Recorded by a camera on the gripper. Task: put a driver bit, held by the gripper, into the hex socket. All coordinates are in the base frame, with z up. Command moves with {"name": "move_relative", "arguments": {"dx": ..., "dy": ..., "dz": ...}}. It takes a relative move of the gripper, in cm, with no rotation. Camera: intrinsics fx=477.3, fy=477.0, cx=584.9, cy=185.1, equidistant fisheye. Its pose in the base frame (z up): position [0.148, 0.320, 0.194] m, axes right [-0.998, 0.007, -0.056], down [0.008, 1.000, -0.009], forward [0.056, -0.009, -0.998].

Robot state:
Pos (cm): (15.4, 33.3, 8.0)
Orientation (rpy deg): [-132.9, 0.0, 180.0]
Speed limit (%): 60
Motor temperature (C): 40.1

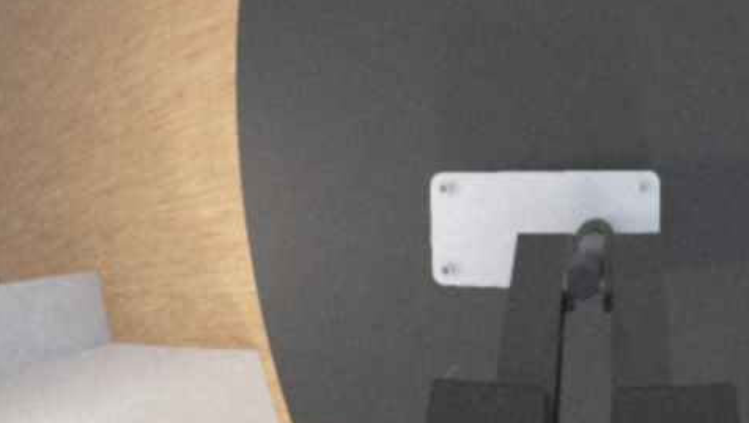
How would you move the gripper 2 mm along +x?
{"name": "move_relative", "arguments": {"dx": 0.2, "dy": 0.0, "dz": 0.0}}

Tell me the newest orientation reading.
[-132.9, 0.0, 180.0]

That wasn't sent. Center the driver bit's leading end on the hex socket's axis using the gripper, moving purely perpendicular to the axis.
{"name": "move_relative", "arguments": {"dx": 0.0, "dy": 0.0, "dz": 0.0}}
